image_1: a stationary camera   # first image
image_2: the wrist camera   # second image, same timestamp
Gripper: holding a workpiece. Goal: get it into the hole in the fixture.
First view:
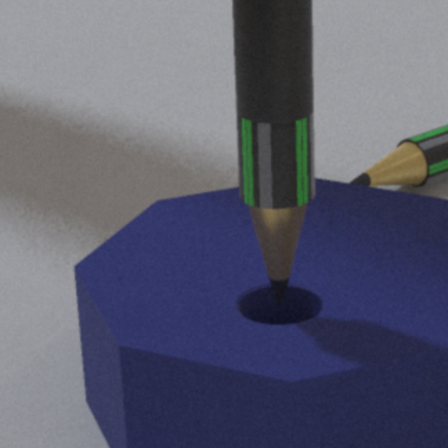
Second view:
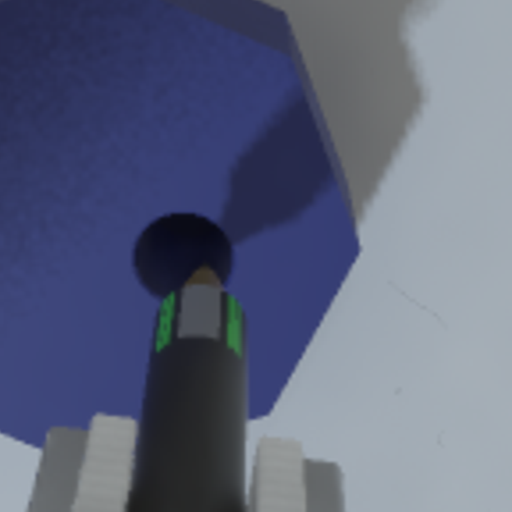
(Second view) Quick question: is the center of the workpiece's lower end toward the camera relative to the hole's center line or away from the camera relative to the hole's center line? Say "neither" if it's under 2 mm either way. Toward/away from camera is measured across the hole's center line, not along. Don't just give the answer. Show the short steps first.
The second view: leading end at (205, 265), hole at (183, 259)
The first view: leading end at (279, 301), hole at (280, 303)
Let g be the gap along the axis, d the offset away from the second view's camera, and s the offset to the right in the second view
s ≈ 3.8 mm
In the second view it looks 0.6 mm out along the axis: 0.4 g + 0.91 d - 0.02 s = 0.6
In the first view it looks 0.3 mm out along the axis: 0.88 g + 0.05 d - 0.47 s = 0.3
Solving: g = 2.4 mm, d = -0.3 mm
Answer: neither
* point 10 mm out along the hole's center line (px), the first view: (279, 257)
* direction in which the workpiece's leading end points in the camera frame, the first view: [0.00, 0.90, 0.44]
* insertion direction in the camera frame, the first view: [0.00, 0.90, 0.44]
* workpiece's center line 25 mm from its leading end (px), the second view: (200, 333)
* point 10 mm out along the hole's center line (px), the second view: (180, 284)
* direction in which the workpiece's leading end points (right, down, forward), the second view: [0.09, -0.45, 0.89]
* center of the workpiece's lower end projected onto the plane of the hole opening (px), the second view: (206, 260)
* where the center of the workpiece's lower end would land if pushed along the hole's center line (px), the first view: (280, 312)
